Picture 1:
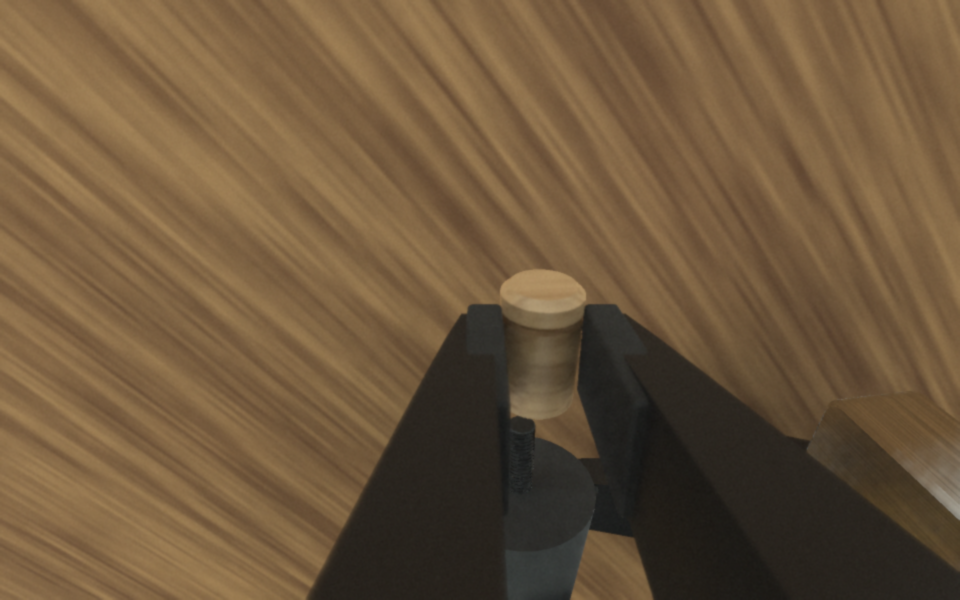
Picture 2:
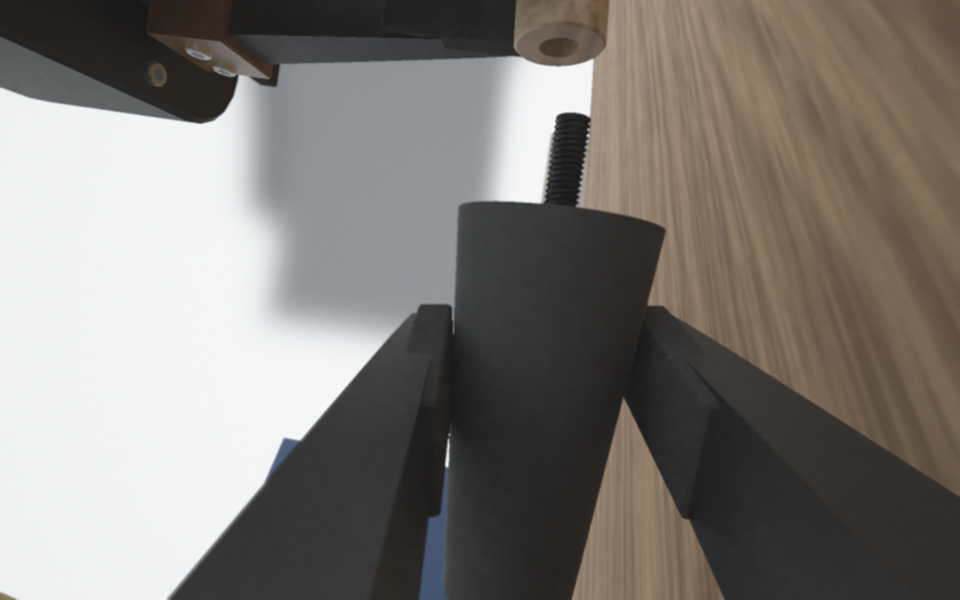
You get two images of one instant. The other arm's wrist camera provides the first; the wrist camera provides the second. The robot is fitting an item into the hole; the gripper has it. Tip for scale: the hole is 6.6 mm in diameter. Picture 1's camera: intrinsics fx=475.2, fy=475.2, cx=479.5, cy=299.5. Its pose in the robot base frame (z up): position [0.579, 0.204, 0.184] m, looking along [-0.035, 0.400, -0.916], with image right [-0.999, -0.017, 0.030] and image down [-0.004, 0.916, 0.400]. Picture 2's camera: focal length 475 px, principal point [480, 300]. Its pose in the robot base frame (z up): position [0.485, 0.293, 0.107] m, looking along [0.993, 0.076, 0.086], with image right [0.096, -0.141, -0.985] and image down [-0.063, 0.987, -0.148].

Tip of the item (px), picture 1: [521, 423]
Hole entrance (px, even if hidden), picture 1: [534, 394]
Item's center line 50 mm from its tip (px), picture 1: [515, 582]
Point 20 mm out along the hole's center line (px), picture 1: [528, 467]
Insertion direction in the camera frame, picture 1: [0.01, -0.88, -0.48]
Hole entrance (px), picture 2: [559, 48]
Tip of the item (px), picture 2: [573, 117]
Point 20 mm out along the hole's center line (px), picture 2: [551, 174]
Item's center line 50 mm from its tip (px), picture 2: [530, 415]
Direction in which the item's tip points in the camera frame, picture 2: [0.13, -0.99, -0.05]
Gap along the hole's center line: 10.4 mm
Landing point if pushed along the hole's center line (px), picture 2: [577, 53]
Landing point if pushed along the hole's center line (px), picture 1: [524, 384]
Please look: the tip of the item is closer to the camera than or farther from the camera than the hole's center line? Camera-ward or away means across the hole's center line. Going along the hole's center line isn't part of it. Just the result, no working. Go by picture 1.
Farther
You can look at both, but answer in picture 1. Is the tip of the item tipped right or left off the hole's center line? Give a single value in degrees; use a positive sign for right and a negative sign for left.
-1
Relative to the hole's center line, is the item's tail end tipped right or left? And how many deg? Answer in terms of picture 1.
Right, 1°
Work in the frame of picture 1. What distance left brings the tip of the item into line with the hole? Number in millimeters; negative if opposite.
-2.1
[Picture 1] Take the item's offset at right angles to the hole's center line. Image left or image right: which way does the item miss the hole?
Image left
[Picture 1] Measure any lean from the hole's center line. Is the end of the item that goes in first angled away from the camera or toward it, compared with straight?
away
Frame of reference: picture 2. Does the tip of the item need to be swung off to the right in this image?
No.
